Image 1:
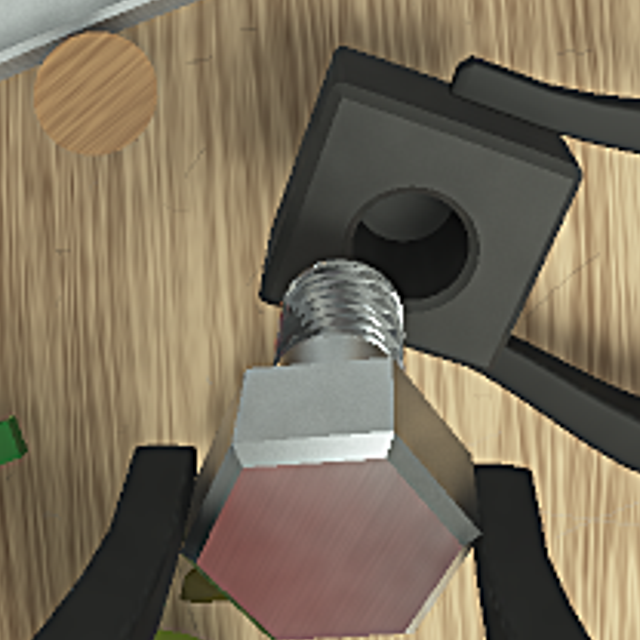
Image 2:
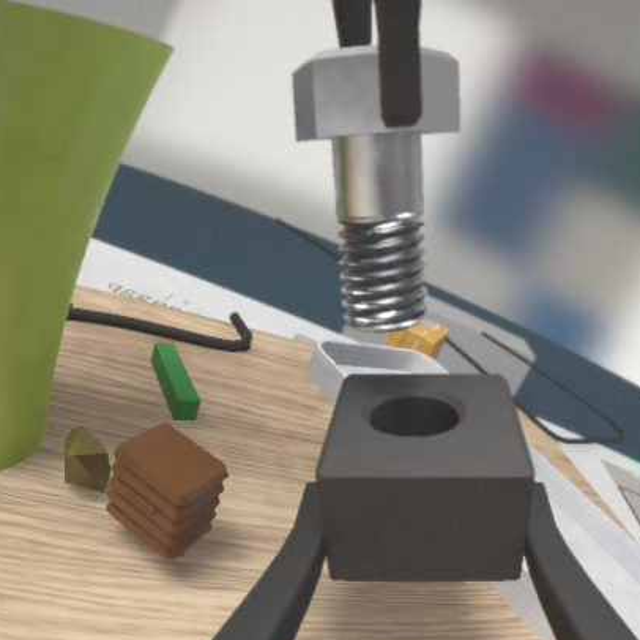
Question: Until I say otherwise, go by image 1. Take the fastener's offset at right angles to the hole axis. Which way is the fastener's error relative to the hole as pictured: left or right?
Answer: Left
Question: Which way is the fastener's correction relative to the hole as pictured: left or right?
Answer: Right
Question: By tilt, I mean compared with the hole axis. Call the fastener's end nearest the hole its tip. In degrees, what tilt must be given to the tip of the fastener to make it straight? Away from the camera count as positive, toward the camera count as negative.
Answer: +2°
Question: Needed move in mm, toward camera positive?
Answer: 1.9 mm
